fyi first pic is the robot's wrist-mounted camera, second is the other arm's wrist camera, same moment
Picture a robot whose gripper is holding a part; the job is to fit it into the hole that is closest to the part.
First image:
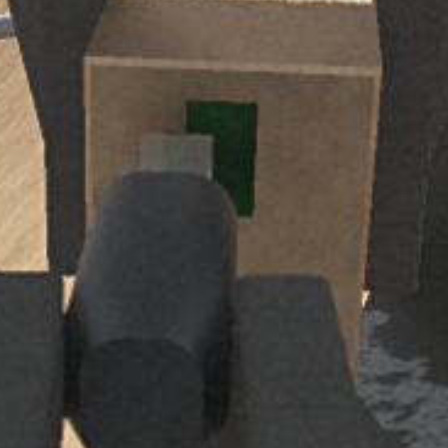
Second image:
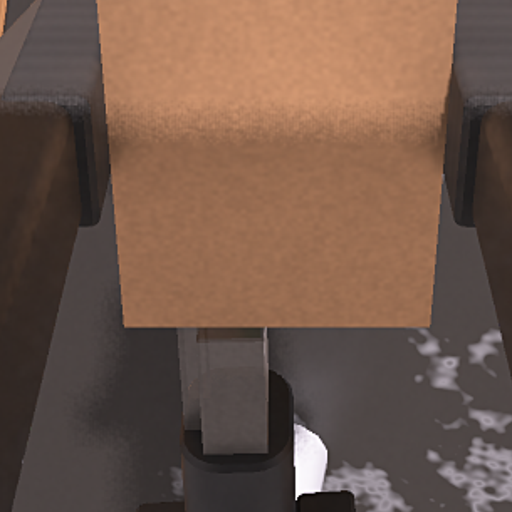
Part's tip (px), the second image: (231, 300)
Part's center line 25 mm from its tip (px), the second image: (240, 481)
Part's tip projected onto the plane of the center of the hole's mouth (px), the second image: (230, 254)
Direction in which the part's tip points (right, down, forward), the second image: [-0.02, -0.92, -0.38]
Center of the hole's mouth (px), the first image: (220, 159)
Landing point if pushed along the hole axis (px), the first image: (180, 167)

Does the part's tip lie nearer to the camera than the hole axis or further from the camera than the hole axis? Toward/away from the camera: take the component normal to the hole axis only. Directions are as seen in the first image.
Further

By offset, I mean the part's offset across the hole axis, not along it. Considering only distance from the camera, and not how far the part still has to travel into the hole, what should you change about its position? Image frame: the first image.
Move it closer to the camera
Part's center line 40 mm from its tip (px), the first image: (144, 385)
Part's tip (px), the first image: (175, 193)

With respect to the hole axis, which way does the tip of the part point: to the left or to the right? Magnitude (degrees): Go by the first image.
Left, 0.9°

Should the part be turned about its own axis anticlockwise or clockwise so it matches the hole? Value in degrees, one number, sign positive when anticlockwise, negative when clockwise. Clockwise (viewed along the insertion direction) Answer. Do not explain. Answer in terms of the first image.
0.0
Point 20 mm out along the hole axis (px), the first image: (207, 249)

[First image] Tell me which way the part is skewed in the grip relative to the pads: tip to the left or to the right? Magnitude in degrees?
Right, 3.6°
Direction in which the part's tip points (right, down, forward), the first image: [0.06, -0.43, 0.90]

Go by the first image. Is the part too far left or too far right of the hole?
left

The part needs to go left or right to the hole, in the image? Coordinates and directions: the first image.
Right

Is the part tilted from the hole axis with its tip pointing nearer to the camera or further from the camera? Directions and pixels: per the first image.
Further
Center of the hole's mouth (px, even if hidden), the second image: (269, 261)
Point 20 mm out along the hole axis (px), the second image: (269, 405)

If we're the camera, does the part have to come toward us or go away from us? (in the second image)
toward us

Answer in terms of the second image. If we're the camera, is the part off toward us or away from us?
away from us

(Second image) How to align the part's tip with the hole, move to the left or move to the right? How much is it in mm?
Right, 3.8 mm

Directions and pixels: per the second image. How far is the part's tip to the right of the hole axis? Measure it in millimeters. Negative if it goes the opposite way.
-3.8
